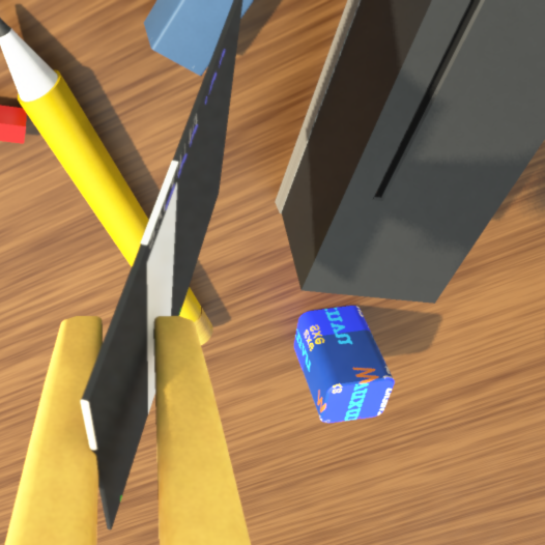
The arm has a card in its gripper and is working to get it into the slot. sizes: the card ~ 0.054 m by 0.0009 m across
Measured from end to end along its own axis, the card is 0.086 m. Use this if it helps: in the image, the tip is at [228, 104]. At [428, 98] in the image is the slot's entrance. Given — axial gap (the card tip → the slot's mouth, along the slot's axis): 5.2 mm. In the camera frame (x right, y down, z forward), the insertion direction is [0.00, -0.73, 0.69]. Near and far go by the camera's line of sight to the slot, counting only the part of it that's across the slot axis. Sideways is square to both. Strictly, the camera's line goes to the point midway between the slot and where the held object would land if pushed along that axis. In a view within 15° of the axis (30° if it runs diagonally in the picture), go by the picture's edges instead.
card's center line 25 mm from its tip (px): [199, 187]
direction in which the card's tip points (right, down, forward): [0.30, -0.81, 0.51]
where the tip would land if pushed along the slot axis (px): [225, 92]
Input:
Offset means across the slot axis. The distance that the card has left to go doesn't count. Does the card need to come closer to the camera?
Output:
No.
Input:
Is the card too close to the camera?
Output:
Yes.
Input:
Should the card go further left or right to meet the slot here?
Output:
right
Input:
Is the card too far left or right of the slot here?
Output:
left
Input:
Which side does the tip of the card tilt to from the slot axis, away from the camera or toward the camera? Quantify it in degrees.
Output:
0°
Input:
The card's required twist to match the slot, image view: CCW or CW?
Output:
CW
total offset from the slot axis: 45.0 mm
